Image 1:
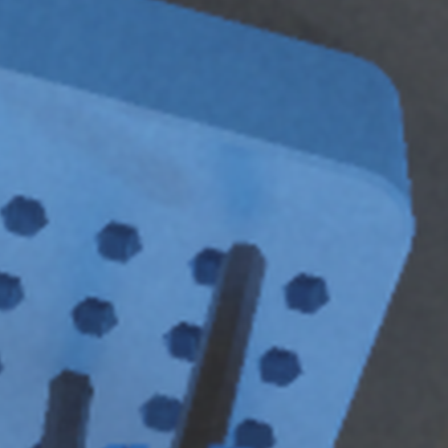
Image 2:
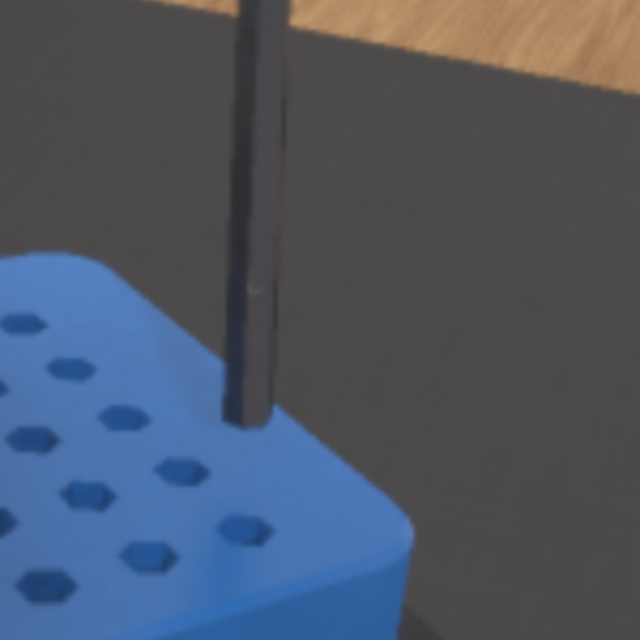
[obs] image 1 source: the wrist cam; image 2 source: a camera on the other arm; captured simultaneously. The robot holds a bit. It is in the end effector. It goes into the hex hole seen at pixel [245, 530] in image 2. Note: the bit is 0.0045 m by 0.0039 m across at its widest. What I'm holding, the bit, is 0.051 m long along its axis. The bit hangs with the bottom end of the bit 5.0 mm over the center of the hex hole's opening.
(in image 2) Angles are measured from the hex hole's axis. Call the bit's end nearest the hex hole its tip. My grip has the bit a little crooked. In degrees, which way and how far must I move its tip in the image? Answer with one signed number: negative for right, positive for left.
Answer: 4°
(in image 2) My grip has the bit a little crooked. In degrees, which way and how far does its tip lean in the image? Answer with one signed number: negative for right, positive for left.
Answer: -4°
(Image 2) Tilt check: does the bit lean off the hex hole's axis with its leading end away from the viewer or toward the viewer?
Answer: Toward
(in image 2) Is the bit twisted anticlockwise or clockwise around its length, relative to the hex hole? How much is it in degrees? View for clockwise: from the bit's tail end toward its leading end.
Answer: Anticlockwise, 15°
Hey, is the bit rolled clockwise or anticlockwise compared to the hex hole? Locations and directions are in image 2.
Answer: Anticlockwise
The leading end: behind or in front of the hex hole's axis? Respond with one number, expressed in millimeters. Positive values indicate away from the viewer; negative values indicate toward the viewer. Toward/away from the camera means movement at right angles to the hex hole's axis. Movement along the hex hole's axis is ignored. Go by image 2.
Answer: 9
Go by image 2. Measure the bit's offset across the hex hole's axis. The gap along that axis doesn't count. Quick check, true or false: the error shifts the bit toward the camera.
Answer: False
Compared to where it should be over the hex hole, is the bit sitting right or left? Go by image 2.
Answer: left
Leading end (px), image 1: [244, 259]
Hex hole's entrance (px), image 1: [306, 293]
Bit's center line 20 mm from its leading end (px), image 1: [218, 365]
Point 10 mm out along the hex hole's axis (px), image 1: [307, 347]
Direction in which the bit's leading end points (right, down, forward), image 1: [0.16, -0.39, 0.90]
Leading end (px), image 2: [247, 421]
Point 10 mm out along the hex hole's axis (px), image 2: [257, 423]
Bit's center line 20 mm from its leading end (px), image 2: [256, 193]
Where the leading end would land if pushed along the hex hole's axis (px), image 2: [241, 471]
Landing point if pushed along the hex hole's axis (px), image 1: [245, 234]
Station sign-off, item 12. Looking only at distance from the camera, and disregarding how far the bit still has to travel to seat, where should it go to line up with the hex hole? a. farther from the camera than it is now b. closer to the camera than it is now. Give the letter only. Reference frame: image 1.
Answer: a
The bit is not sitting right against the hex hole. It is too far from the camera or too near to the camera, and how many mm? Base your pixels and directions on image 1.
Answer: Too near to the camera, by 7 mm.
